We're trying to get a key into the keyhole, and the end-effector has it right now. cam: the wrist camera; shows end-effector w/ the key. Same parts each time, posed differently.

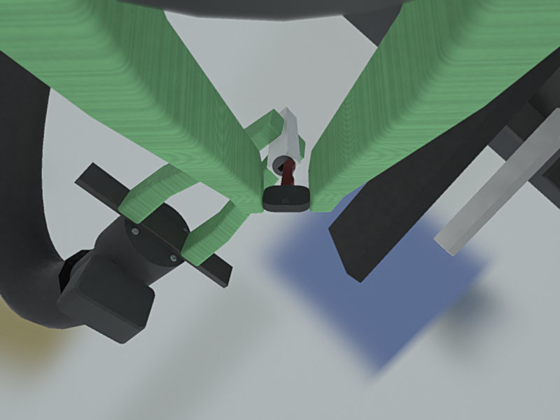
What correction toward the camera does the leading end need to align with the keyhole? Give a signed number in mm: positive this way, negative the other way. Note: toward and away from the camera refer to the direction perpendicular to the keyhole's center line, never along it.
-3
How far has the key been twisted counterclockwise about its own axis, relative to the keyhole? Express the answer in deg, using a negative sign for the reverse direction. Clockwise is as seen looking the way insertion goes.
-41
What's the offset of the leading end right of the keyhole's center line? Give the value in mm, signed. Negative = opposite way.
3
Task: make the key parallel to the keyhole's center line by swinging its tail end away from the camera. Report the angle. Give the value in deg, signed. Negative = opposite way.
7

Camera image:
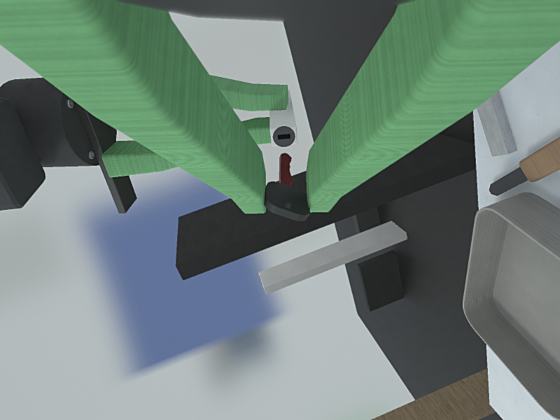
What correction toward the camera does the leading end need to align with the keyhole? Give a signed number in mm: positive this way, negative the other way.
2
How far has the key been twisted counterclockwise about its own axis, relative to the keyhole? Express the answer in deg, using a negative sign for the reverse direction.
-27
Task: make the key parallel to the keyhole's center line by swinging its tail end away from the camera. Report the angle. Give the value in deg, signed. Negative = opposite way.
0

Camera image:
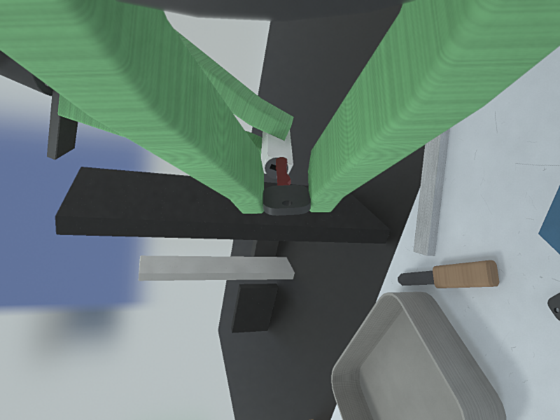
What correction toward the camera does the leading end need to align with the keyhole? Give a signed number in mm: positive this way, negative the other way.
-5
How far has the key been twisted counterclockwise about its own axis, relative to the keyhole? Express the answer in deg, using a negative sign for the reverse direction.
25
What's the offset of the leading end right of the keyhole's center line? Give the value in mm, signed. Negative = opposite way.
3
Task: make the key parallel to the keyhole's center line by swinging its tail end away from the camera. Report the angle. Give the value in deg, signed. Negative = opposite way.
2

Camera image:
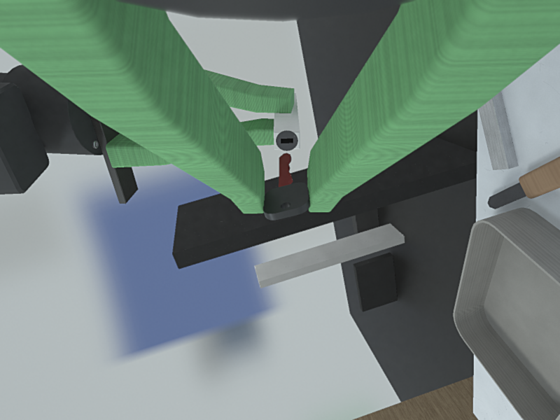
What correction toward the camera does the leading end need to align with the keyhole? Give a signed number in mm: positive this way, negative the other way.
-1
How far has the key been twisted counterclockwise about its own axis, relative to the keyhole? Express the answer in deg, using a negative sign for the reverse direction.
15
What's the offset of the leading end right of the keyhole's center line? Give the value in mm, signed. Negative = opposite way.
-1
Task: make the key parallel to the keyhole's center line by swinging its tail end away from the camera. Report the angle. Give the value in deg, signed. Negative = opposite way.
1

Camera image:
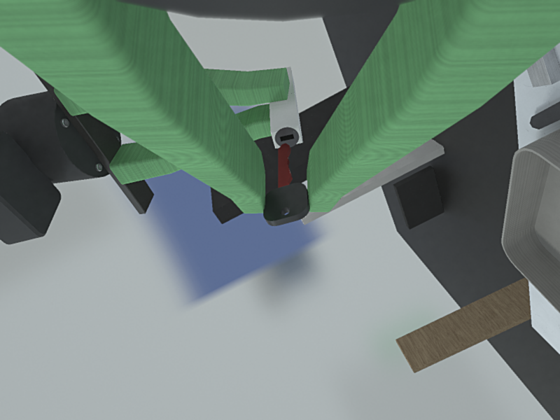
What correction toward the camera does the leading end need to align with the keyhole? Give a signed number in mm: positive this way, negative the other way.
1
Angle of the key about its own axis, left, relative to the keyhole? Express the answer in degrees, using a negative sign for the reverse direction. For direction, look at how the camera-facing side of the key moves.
8
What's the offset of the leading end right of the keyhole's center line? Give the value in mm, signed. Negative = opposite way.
-1
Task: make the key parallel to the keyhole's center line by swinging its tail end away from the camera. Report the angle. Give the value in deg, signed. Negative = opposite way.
1

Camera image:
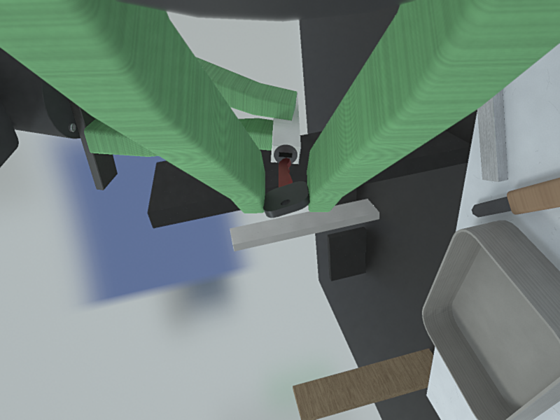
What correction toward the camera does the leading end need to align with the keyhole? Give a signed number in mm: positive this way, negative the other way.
2
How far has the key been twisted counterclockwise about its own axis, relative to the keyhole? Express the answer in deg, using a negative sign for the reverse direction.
25
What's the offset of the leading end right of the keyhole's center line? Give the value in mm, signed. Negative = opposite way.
0
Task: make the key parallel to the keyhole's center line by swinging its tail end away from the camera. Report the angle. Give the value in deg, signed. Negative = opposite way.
11

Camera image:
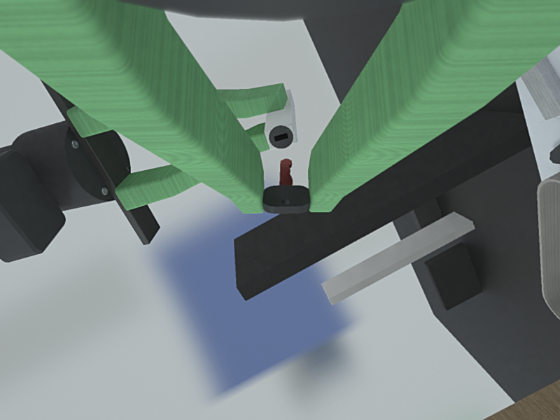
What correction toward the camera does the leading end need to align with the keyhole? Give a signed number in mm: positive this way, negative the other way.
11
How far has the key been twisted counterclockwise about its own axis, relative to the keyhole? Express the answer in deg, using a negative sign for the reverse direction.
-15
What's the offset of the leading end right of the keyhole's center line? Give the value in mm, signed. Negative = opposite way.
3
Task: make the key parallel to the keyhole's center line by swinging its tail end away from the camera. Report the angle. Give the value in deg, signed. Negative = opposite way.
3

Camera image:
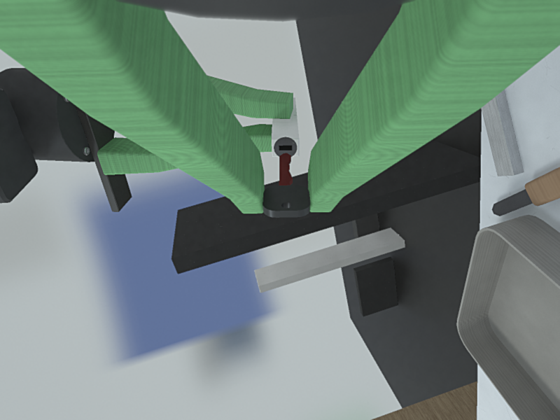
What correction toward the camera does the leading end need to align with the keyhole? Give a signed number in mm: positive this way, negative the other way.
0
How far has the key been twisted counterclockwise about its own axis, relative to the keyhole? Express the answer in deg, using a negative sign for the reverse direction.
0
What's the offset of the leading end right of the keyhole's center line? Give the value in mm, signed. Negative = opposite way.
0
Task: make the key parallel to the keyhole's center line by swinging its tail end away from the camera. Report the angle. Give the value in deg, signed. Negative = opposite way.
0
